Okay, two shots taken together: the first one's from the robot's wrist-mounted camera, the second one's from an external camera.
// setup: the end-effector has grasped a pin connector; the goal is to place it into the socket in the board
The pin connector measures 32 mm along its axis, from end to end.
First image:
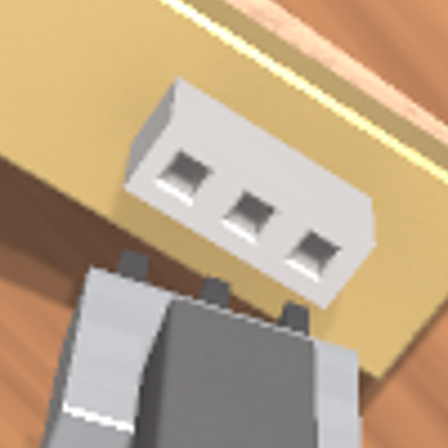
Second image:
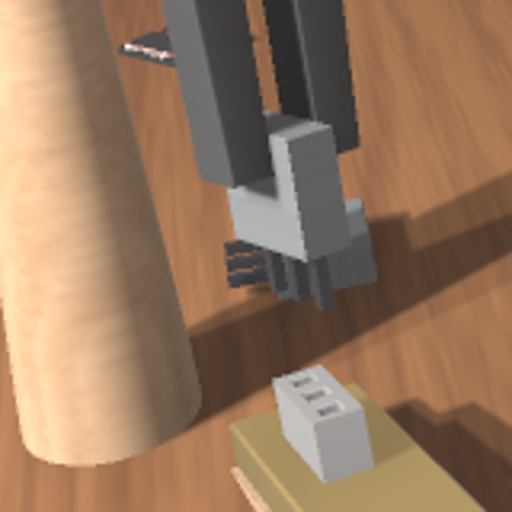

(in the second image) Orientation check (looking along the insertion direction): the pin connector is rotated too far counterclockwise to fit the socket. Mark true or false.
True
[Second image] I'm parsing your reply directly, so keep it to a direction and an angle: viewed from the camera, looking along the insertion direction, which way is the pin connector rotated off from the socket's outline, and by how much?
counterclockwise 14.0°
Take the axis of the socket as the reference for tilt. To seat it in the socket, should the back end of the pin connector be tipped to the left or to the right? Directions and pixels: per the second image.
left
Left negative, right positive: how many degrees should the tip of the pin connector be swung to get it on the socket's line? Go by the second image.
1.7°
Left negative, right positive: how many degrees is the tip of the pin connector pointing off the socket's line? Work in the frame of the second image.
-1.7°
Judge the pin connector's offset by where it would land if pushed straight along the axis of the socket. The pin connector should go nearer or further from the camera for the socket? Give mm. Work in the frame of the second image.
Further, 4 mm.
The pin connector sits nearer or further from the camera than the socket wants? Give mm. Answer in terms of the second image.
Nearer, 4 mm.
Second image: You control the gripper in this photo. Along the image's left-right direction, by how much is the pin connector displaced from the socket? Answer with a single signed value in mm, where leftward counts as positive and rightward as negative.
-1 mm
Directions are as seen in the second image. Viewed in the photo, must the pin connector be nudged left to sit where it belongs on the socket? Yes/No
Yes
